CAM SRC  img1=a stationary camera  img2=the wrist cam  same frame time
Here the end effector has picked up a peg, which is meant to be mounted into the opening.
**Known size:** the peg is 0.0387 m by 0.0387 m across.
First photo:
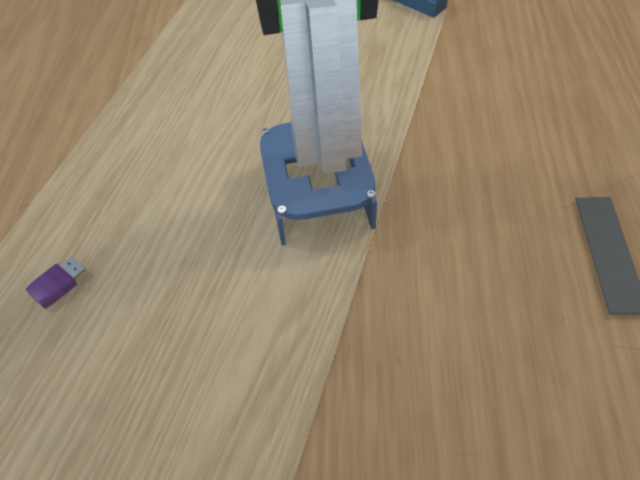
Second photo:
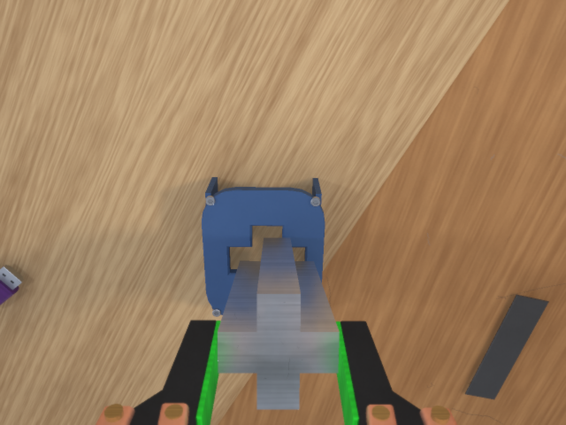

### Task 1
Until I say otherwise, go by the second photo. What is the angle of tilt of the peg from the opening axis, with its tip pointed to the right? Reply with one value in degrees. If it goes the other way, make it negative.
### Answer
-0.2

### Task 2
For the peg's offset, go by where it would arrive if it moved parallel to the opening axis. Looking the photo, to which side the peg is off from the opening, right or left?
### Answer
Right

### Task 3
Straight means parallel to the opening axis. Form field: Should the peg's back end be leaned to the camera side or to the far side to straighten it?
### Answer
The back end should be leaned 15.5° to the far side.

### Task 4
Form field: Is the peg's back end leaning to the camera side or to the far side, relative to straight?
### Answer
The back end leans 15.5° to the camera side.

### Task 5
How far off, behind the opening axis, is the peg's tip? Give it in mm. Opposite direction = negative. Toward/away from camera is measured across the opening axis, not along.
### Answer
3.1

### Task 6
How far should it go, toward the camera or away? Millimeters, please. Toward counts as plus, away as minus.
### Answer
+3.1 mm

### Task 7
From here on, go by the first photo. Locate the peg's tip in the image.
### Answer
[328, 155]

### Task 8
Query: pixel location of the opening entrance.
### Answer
[319, 162]

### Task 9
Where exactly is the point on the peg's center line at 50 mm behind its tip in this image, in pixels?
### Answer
[322, 77]

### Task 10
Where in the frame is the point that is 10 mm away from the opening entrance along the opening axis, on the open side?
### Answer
[318, 150]

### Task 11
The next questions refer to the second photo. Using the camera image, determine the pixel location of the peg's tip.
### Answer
[276, 273]

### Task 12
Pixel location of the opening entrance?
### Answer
[267, 261]

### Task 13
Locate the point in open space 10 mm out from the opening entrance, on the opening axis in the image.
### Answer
[266, 270]

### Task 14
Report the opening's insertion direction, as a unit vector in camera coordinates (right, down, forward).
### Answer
[0.00, -0.39, 0.92]

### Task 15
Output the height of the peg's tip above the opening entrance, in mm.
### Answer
7.6 mm

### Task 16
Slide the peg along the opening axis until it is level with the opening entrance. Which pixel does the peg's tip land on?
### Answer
[276, 266]

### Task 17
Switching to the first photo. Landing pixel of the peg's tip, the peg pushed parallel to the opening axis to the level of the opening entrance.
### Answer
[328, 164]

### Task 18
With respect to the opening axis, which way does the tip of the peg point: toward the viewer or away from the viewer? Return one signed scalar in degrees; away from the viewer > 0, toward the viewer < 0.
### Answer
-15.4

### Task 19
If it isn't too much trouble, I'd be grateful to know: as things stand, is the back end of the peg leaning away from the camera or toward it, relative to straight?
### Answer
Away
